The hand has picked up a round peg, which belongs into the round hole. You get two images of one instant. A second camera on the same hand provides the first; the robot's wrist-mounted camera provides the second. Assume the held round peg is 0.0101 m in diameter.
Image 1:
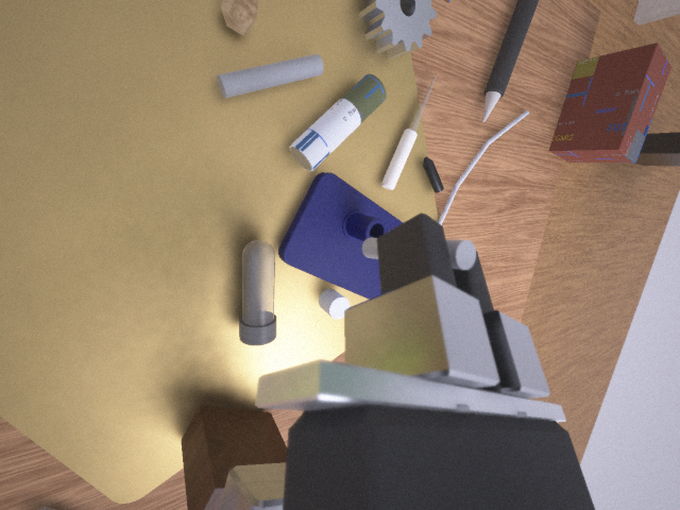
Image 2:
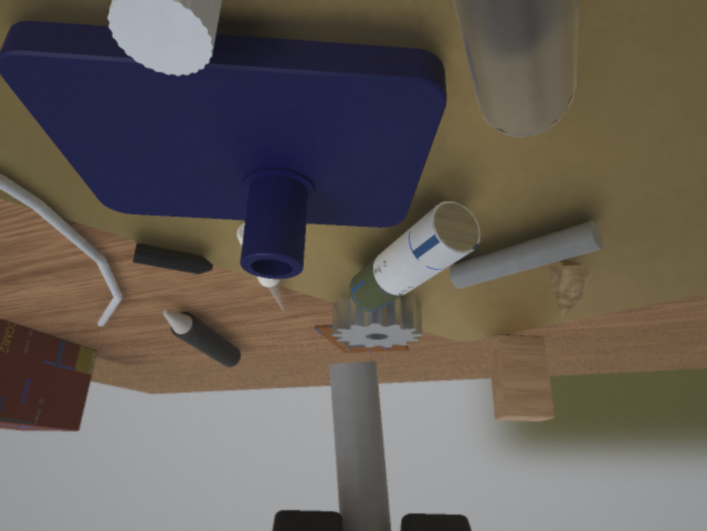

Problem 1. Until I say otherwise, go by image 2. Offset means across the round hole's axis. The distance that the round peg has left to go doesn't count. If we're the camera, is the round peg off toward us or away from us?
toward us
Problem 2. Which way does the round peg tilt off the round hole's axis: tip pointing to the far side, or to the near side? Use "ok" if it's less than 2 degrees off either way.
Near side
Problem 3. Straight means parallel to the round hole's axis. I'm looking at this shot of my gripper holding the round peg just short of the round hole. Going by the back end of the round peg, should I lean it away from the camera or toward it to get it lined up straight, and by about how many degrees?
Toward the camera, 10°
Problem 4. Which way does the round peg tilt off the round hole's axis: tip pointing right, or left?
Left
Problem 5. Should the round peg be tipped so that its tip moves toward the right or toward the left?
Its tip should move toward the right.
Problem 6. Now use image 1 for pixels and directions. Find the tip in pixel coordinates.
[370, 247]
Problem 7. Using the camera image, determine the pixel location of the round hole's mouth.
[376, 232]
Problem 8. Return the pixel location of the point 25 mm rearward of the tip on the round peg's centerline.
[404, 250]
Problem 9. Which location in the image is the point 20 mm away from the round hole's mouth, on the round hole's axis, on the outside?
[399, 239]
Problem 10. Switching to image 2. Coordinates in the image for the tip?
[352, 363]
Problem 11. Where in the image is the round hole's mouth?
[271, 267]
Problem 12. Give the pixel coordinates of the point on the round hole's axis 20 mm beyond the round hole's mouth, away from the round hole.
[264, 343]
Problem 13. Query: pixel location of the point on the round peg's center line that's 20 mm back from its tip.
[360, 462]
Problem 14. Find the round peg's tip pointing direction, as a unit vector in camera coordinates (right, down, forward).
[-0.08, -0.97, 0.22]
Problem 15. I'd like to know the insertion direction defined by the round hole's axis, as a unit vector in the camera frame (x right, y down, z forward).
[0.03, -0.92, 0.39]
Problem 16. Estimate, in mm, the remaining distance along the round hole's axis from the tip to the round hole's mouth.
26.6 mm
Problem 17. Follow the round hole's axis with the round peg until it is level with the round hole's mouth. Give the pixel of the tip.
[355, 251]
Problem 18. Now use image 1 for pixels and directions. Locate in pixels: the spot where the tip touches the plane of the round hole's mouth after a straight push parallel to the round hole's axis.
[342, 236]
